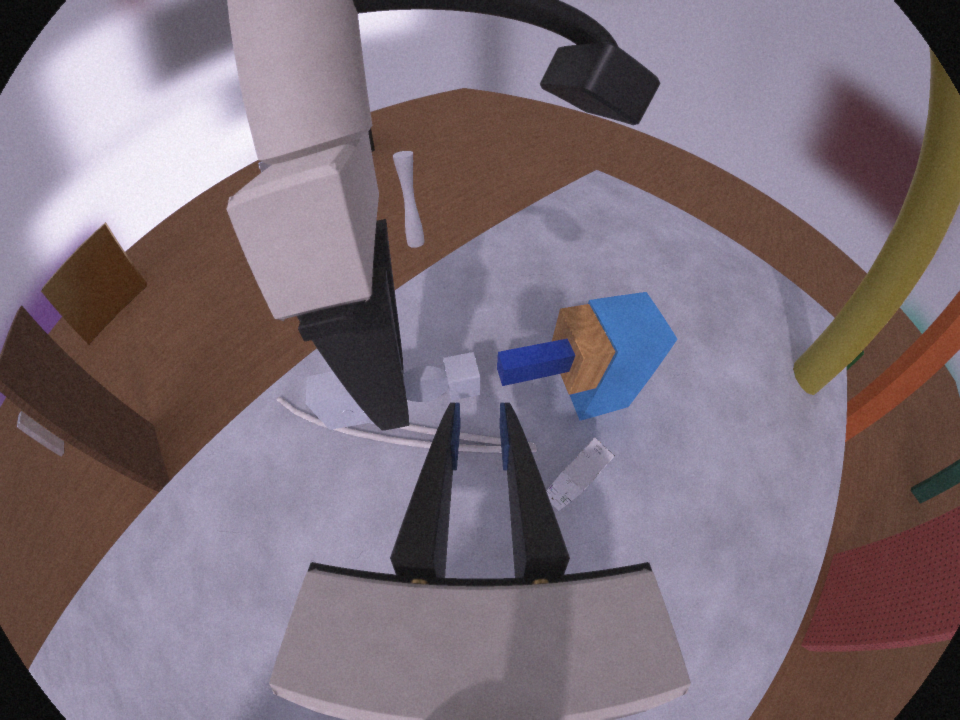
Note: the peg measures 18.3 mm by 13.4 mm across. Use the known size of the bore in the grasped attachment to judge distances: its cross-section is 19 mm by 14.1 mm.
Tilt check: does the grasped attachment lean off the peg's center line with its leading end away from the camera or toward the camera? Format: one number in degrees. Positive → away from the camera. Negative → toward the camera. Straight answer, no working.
0
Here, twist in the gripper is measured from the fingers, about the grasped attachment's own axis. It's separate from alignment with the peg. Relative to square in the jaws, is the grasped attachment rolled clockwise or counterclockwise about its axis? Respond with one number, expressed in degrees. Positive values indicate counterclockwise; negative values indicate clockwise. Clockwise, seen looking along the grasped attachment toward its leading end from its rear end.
-9
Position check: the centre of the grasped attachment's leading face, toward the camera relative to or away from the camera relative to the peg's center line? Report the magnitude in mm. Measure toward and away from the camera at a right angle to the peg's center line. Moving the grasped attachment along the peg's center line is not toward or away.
Unclear from this view: somewhere between 12.0 mm toward and 3.0 mm away. I'd look again from closer, or from another side.
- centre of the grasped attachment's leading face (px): (477, 373)
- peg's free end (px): (500, 369)
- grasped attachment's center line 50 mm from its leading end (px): (395, 389)
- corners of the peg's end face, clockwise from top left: (497, 351), (503, 370), (502, 386), (496, 368)
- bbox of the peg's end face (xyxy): [496, 351, 503, 386]
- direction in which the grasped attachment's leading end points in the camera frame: [0.97, -0.19, 0.13]
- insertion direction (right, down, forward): [0.97, -0.19, 0.13]
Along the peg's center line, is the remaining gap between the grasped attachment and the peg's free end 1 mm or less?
no
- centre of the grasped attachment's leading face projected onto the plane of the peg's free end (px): (500, 369)
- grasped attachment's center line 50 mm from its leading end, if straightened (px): (395, 389)
